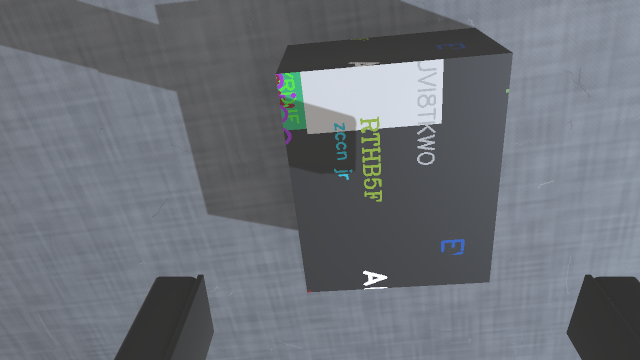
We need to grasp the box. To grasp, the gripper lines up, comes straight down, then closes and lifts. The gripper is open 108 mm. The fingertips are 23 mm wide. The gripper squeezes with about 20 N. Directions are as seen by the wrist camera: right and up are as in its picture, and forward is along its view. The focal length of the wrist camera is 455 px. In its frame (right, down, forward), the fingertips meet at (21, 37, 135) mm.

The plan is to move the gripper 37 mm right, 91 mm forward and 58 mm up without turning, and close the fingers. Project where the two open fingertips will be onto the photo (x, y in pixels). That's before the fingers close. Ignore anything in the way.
(327, 138) and (545, 136)

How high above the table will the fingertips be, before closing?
4 mm

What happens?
A finger hits the box on the way in.

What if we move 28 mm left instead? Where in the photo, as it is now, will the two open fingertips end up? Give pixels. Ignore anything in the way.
(115, 303) and (478, 304)
